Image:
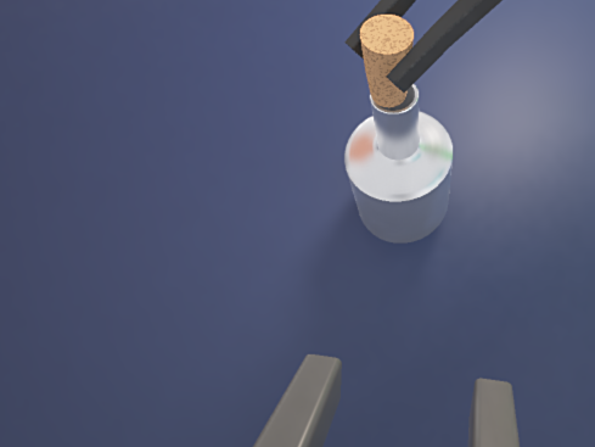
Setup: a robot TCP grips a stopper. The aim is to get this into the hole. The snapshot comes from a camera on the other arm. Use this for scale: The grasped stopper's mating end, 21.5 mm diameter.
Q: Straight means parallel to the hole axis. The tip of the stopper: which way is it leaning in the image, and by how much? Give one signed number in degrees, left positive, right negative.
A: 3°

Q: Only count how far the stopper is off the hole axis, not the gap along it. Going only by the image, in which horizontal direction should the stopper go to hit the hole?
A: Rightward

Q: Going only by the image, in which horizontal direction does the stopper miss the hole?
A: Leftward

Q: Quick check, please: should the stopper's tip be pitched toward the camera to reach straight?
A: Yes

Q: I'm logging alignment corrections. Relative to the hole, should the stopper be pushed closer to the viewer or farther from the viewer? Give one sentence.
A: It should be pushed farther from the viewer.

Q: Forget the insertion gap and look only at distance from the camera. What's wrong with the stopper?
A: Too close to the camera.
